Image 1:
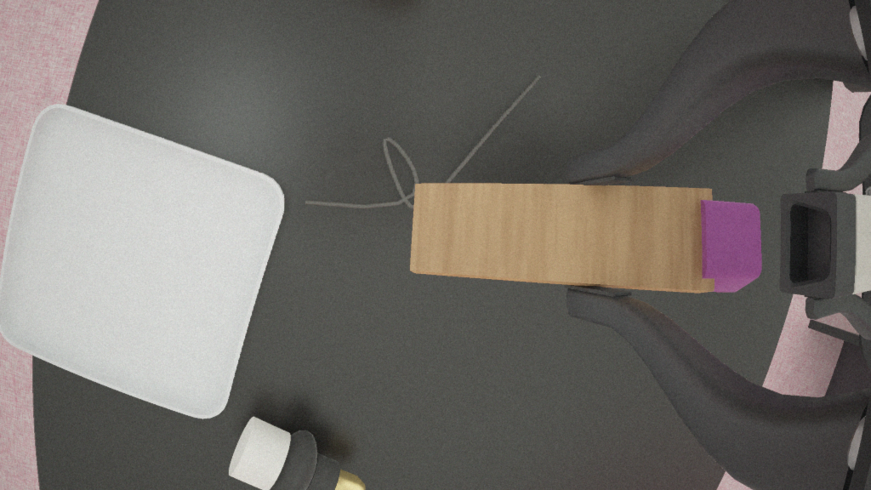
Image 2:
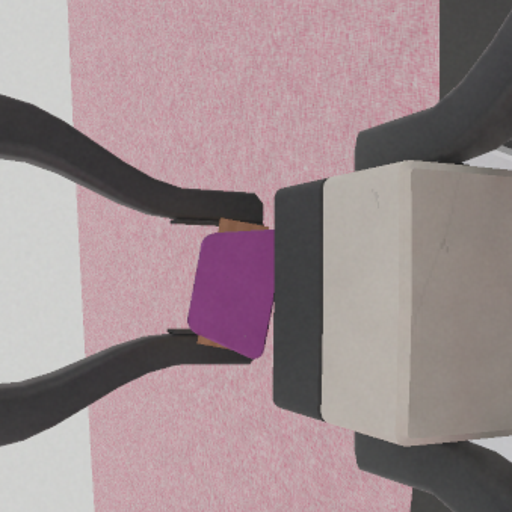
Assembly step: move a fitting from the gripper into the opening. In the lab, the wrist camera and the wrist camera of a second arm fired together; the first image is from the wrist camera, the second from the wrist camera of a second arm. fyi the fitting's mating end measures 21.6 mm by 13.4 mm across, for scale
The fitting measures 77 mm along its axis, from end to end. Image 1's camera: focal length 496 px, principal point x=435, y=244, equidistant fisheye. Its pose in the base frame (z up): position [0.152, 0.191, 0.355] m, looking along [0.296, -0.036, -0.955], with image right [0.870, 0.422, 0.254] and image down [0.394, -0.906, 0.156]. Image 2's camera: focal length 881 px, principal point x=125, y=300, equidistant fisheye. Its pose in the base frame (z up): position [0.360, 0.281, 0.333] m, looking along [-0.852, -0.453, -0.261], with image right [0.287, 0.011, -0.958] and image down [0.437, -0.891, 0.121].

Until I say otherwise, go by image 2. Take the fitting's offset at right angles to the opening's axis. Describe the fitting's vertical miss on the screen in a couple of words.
Too far up
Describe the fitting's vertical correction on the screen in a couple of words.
Move it down
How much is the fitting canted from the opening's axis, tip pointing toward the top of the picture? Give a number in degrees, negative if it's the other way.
-3
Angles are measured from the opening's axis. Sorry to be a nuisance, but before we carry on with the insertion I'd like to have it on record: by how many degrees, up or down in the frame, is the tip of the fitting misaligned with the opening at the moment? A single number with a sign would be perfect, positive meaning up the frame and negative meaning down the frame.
-3°
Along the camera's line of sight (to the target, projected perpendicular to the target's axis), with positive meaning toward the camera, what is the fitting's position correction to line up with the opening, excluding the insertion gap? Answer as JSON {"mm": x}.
{"mm": -2.3}
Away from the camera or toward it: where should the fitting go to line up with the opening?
Away from it
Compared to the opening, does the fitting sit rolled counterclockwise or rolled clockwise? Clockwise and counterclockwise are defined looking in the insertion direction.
counterclockwise
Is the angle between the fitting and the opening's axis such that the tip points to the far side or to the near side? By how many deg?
near side, 21 deg
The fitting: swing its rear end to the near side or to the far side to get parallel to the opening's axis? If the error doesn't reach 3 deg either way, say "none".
near side
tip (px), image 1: x=747, y=244
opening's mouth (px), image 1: x=807, y=244
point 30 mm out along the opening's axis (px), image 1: x=743, y=247
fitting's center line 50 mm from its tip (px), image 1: x=538, y=234
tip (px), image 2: x=234, y=289
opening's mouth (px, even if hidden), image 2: x=342, y=298
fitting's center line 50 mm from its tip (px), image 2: x=229, y=275
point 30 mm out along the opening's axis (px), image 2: x=250, y=294
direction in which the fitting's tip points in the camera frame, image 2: [-0.10, 0.07, -0.99]
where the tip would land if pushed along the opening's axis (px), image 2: x=326, y=291
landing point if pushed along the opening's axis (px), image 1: x=814, y=241
